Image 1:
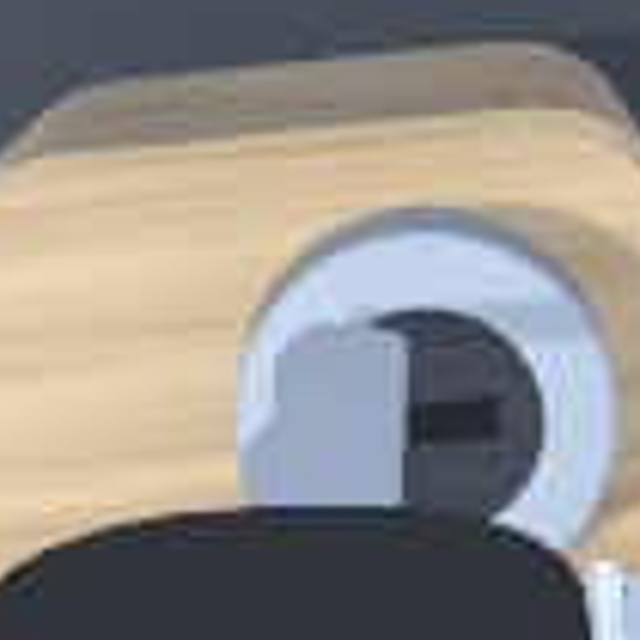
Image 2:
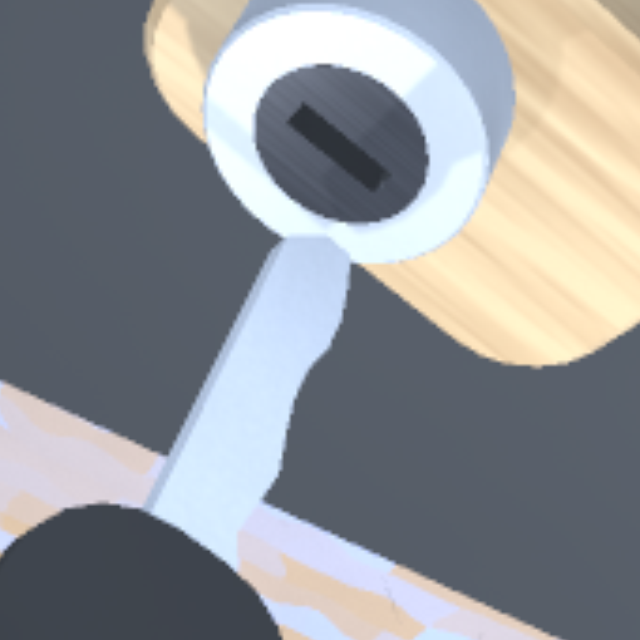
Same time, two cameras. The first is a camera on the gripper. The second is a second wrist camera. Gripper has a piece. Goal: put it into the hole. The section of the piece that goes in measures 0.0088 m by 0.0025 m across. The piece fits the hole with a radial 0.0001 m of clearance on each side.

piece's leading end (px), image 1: [334, 343]
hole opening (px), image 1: [425, 424]
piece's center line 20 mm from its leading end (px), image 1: [314, 452]
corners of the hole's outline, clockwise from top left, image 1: [350, 410], [496, 395], [501, 438], [355, 453]
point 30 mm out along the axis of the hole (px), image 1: [431, 621]
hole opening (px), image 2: [339, 148]
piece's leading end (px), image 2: [330, 252]
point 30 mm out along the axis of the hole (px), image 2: [199, 420]
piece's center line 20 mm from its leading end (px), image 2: [248, 427]
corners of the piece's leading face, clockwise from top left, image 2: [309, 249], [327, 235], [350, 255], [332, 269]
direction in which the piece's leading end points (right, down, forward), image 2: [0.36, -0.81, 0.46]
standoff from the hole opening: 3.0 mm
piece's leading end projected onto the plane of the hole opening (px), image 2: [341, 228]
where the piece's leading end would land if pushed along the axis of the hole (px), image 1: [336, 330]
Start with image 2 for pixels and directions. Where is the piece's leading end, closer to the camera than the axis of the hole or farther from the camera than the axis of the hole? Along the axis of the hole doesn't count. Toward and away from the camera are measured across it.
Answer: farther
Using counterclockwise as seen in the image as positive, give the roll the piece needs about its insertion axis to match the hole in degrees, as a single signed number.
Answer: 4
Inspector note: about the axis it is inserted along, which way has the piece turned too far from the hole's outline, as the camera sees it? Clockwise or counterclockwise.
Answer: clockwise
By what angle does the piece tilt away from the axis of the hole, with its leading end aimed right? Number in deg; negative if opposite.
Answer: -1
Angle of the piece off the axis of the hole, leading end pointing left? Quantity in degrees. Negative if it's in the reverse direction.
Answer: 1
